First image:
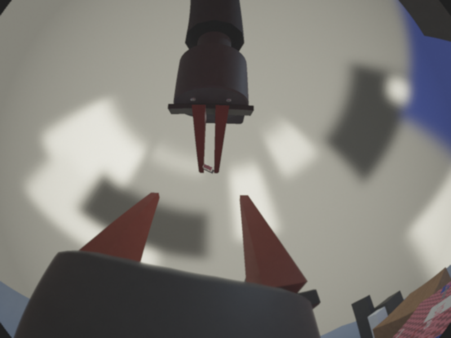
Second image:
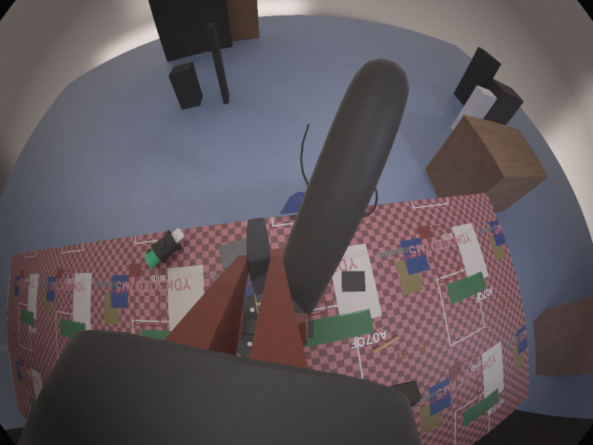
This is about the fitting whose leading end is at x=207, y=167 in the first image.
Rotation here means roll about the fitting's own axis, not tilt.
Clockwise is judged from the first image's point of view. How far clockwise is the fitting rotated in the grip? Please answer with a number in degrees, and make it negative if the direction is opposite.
+24
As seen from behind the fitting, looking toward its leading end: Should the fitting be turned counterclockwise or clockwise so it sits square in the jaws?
Clockwise
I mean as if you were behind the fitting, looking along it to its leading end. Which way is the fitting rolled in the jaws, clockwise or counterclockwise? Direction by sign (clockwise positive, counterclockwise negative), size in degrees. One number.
-24
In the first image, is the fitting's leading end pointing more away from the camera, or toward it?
Toward
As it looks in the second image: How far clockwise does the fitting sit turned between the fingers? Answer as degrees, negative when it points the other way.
-24
